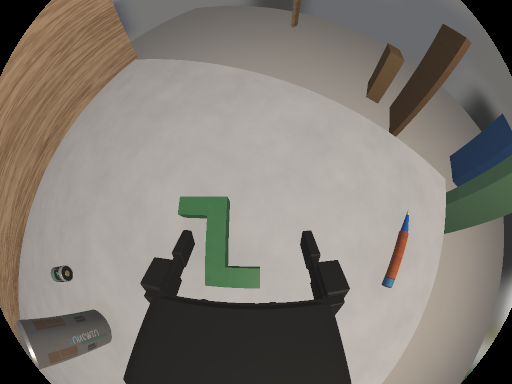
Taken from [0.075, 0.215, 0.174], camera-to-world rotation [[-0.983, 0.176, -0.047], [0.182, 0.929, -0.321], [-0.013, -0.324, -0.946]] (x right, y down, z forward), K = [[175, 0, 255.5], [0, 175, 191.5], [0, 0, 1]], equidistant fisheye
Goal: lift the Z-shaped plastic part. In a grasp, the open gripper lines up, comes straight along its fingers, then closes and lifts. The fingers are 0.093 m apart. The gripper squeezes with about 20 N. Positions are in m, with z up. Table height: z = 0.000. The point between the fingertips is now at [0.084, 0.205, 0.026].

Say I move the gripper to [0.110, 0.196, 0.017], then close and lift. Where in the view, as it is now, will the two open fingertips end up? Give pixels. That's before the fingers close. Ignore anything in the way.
[171, 232] and [268, 235]

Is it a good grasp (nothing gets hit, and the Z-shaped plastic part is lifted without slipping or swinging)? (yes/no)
yes
